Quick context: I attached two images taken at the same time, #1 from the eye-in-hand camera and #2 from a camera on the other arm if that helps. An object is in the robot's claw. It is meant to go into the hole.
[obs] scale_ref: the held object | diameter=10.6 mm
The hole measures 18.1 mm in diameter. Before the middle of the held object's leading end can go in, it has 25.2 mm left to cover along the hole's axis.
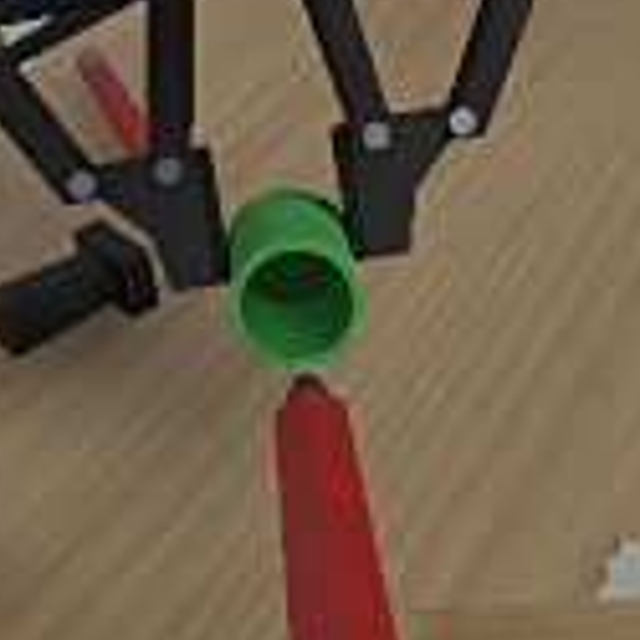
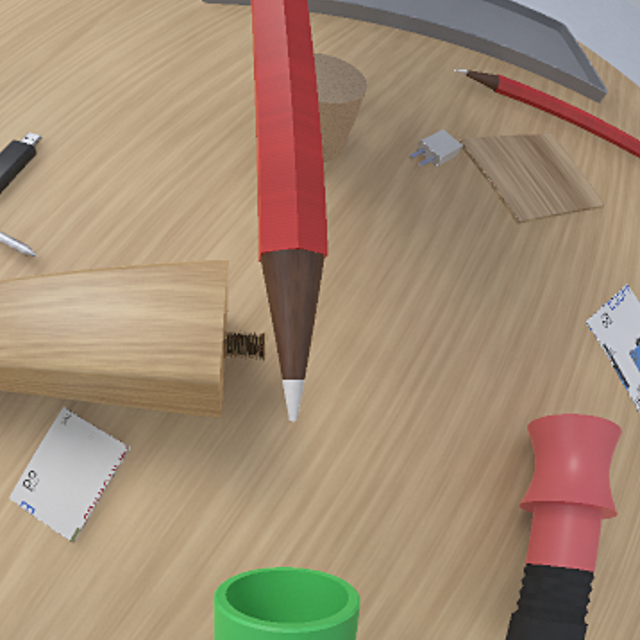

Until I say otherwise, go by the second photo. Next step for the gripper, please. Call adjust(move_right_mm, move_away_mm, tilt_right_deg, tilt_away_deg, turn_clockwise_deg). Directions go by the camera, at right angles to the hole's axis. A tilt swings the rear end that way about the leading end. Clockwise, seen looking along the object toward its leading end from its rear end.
adjust(0.0, -2.1, 0, 0, 0)
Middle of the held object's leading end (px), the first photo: (304,367)
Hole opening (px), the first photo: (297,305)
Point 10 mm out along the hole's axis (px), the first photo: (299,323)
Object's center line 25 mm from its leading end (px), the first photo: (313,431)
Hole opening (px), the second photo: (287,593)
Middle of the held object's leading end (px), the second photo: (293,420)
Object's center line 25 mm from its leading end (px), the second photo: (292,245)
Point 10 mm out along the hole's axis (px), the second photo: (290,529)
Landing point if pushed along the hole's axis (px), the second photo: (287,587)
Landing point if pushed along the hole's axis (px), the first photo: (296,317)
